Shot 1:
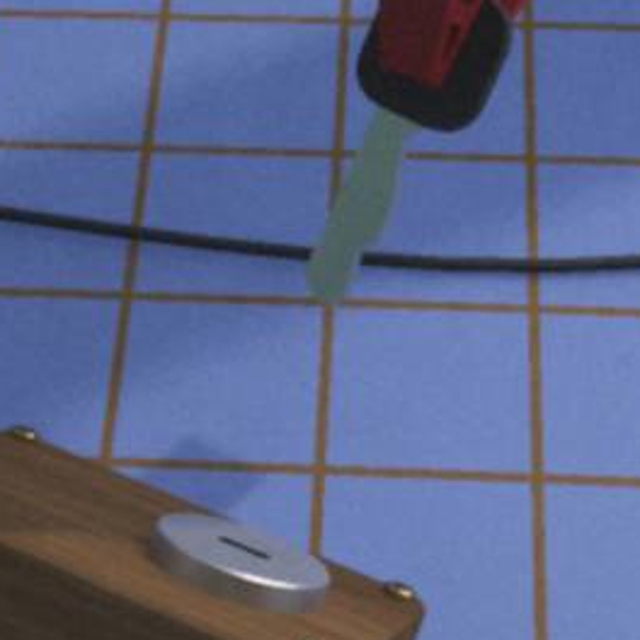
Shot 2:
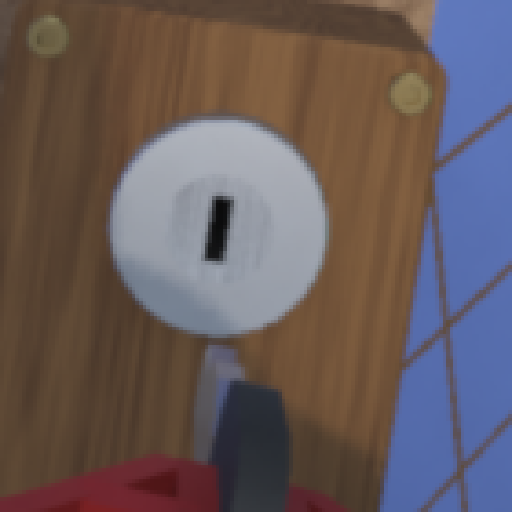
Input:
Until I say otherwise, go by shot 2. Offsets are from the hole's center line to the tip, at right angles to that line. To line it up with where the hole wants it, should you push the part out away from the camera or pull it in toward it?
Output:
Pull in

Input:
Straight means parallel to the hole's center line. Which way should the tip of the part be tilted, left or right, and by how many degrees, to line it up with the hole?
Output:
Right, 2.0 degrees

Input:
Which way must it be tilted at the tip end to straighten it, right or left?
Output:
right

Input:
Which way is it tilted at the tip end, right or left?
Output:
left

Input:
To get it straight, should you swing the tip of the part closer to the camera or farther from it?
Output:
closer

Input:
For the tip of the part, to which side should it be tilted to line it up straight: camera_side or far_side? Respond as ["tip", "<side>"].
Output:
["tip", "camera_side"]
